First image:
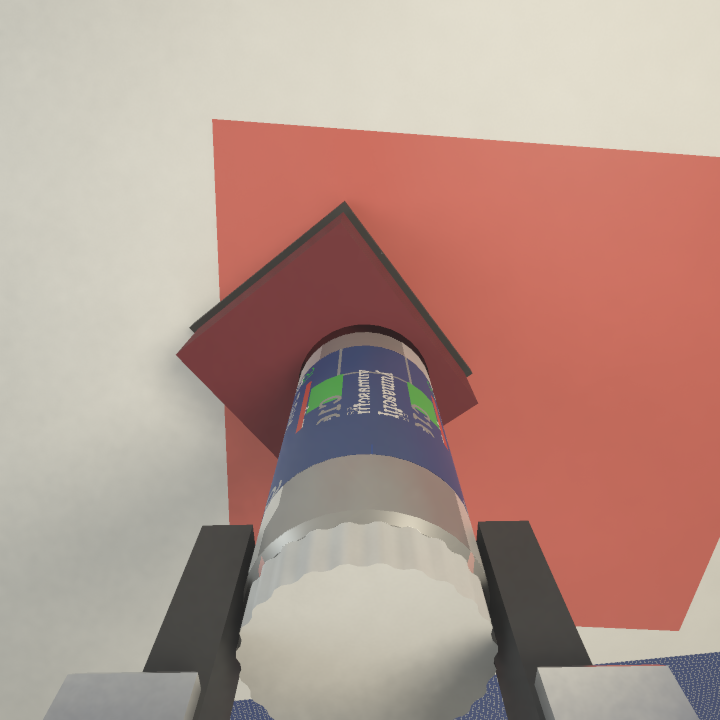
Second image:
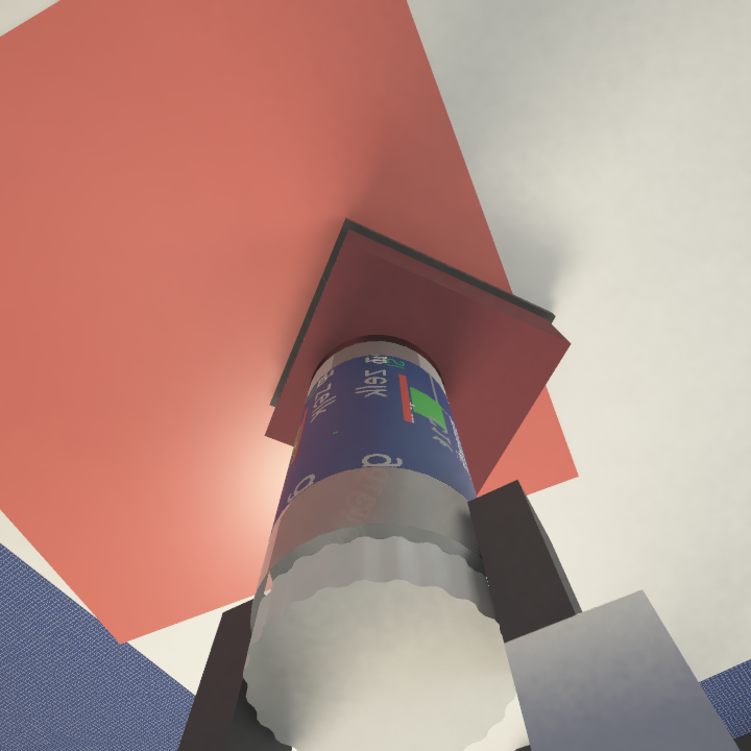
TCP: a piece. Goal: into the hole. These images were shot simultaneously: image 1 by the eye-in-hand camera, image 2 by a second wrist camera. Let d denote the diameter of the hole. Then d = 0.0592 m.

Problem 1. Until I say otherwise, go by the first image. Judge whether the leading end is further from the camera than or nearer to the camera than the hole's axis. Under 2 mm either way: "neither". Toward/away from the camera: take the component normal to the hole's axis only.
neither
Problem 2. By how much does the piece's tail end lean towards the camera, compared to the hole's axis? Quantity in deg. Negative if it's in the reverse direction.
0
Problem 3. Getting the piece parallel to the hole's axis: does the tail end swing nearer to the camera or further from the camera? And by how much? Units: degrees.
0 degrees
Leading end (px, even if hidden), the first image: (364, 392)
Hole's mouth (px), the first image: (364, 386)
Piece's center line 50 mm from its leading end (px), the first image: (365, 455)
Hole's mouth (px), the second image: (377, 400)
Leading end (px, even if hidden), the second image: (376, 405)
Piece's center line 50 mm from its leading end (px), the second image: (377, 469)
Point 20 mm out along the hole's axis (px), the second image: (377, 421)
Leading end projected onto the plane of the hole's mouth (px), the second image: (376, 399)
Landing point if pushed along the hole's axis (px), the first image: (364, 387)
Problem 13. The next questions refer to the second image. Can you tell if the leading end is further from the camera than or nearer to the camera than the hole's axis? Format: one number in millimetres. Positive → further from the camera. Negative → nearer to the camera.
-0.3
